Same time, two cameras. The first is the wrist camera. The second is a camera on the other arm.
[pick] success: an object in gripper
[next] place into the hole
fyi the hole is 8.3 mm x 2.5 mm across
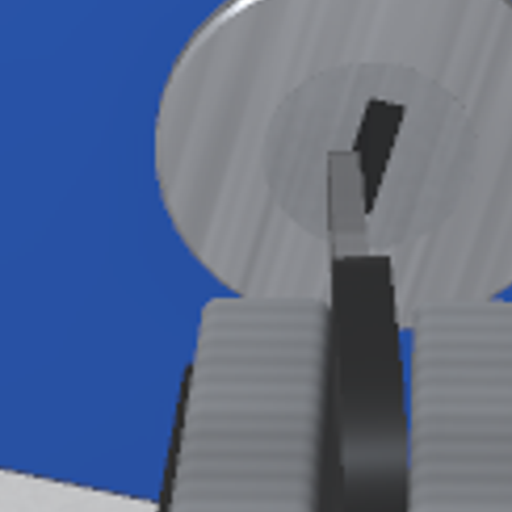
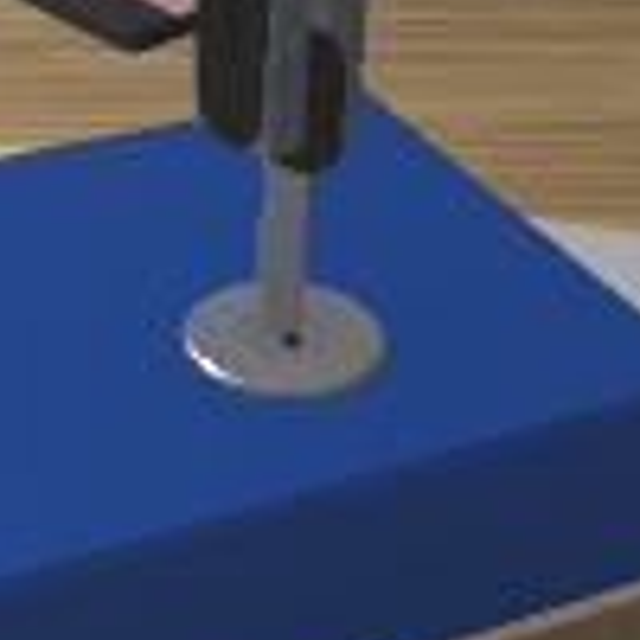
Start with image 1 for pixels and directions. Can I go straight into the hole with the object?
No. Tilt the object's rear end 2.4 deg left and 5.1 deg farther from the camera, pivoting on its leading end. Turn it 16.0 deg clockwise, as seen from its rear end. Move the object 1.8 mm right and 0.6 mm closer to the camera. Then guide it straight in.
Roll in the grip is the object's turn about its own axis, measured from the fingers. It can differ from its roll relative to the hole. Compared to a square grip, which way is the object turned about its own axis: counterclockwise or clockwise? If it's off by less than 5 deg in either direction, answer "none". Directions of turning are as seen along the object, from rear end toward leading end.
none
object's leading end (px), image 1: (341,167)
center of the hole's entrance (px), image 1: (370,156)
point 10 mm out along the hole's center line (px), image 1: (370,244)
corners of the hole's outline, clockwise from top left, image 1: (369,97), (407,106), (370,214), (333,205)
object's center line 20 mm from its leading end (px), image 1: (354,328)
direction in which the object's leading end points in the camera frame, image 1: [-0.08, -0.29, 0.95]
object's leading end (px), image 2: (277,336)
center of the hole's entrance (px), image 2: (283,331)
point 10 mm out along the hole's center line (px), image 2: (287,268)
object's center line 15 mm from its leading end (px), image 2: (279,235)
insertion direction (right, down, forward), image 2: [-0.04, 0.86, 0.51]
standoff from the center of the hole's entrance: 0.3 mm
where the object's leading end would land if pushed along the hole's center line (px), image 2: (277,338)
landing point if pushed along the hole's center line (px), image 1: (341,164)
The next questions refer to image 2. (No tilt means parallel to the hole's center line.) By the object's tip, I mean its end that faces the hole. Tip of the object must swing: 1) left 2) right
1
